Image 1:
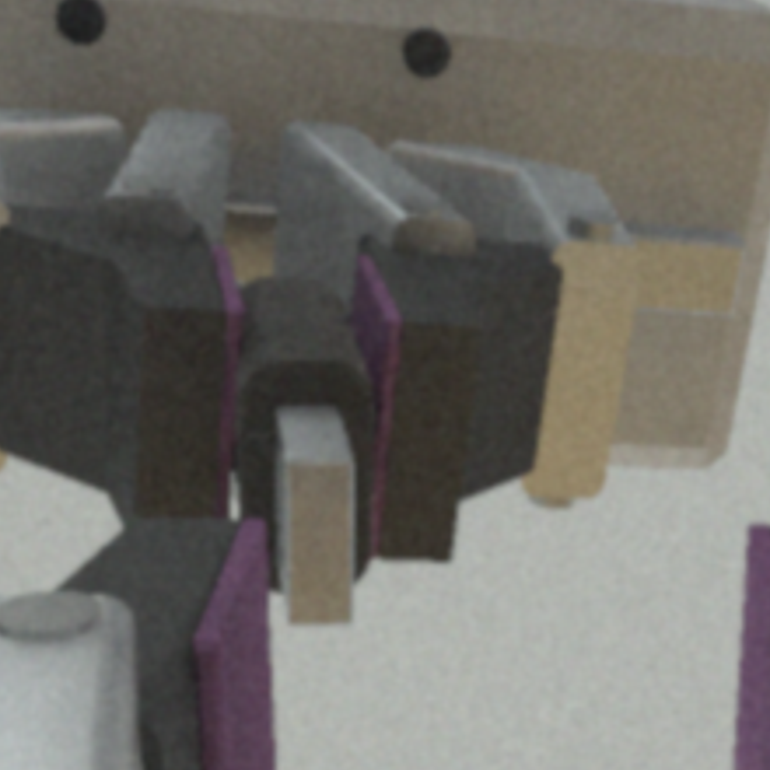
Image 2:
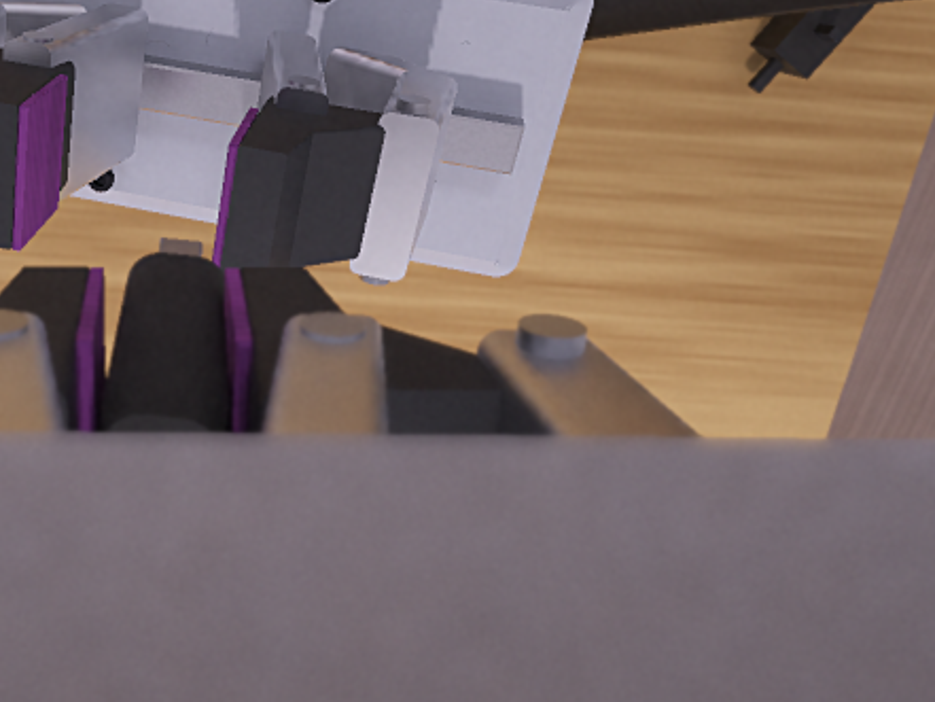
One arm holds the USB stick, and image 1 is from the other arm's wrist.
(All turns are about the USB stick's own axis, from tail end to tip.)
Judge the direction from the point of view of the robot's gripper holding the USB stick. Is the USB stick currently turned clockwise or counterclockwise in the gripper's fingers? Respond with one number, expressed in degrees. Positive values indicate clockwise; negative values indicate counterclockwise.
5
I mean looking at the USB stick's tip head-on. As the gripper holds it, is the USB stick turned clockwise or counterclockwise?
Counterclockwise
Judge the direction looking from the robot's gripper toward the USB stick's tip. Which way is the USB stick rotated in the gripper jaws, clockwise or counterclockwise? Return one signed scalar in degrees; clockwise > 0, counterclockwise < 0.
5
